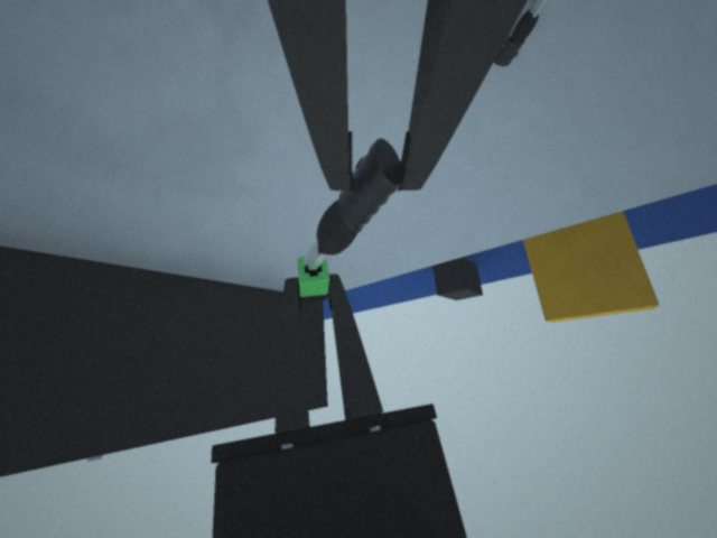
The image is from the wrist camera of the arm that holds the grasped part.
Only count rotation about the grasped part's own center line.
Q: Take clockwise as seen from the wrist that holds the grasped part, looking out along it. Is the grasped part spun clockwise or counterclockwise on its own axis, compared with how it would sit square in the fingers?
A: Counterclockwise

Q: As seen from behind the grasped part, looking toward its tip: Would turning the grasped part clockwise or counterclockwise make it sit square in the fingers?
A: Clockwise

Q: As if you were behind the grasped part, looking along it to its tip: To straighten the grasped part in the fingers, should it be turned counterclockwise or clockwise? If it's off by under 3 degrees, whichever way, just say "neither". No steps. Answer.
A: Clockwise
